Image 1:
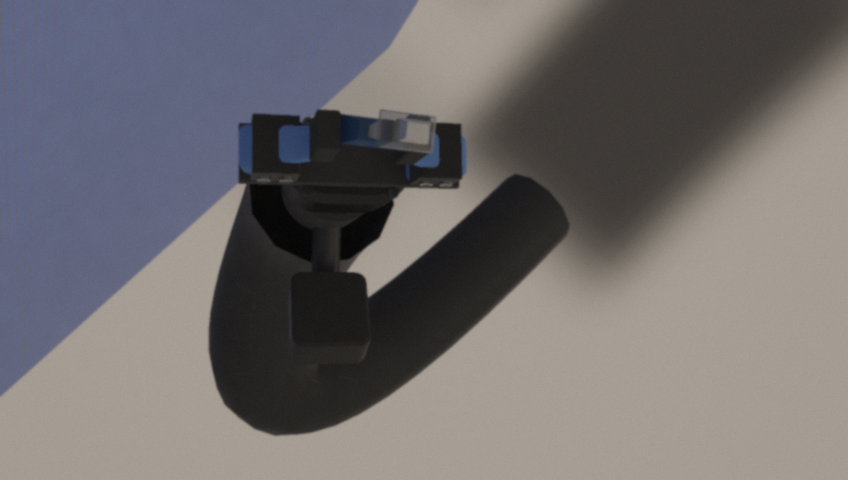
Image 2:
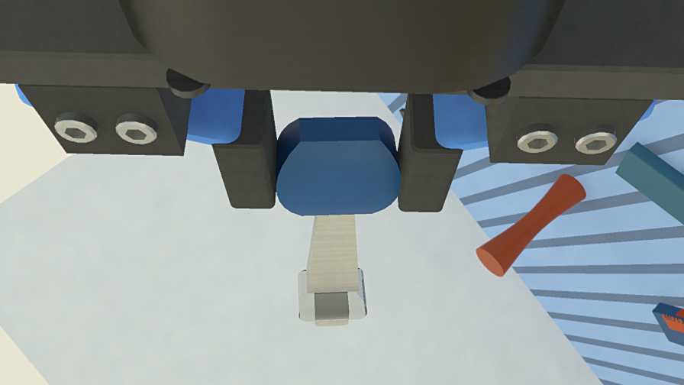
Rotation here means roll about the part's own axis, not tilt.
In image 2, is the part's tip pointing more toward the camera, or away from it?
away

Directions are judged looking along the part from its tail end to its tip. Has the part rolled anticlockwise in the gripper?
yes
